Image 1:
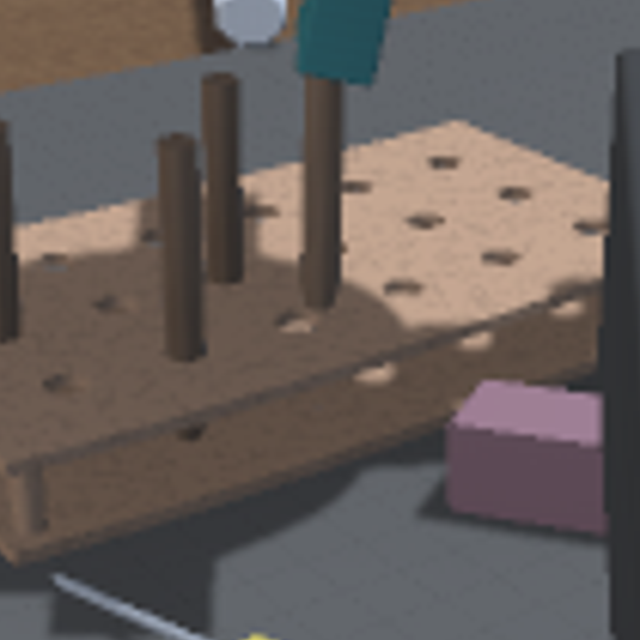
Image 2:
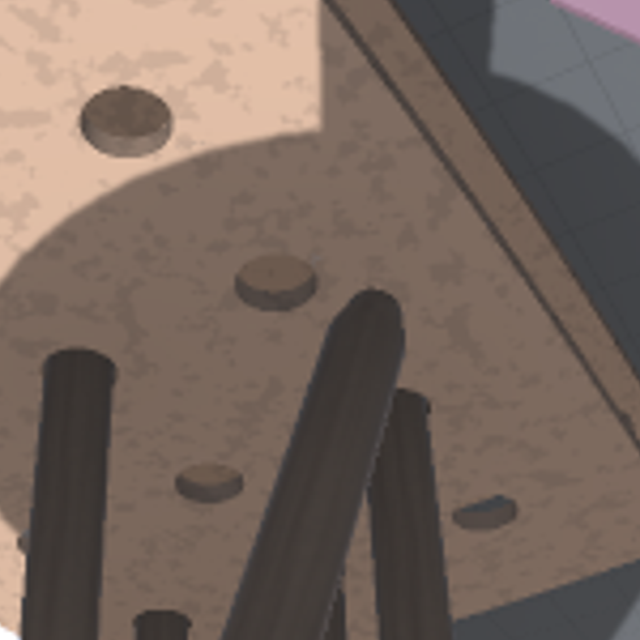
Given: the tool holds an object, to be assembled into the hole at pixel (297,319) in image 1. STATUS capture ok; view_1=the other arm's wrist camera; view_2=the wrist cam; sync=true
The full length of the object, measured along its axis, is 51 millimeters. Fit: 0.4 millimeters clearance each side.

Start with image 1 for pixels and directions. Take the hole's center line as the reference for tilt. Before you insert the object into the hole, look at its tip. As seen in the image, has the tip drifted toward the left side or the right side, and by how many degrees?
The left side, 2.5 degrees
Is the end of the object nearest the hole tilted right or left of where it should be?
left
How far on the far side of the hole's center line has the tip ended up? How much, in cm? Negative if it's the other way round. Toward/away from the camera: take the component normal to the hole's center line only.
-0.8
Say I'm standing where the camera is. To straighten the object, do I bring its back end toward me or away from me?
Toward
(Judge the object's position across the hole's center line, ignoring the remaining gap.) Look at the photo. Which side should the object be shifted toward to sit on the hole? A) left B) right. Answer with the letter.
A
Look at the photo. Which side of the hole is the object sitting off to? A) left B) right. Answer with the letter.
B
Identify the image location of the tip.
(319, 307)
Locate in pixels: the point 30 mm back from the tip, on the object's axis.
(323, 121)
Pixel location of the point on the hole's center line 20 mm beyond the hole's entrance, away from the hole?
(295, 208)
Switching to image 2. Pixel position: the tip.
(376, 308)
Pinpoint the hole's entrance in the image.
(276, 283)
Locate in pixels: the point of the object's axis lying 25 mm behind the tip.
(297, 560)
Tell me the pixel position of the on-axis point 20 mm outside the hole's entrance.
(284, 480)
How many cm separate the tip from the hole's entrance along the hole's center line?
0.6 cm
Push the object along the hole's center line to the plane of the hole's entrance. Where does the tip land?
(370, 256)
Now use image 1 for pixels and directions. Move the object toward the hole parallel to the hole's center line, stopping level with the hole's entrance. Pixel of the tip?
(319, 340)
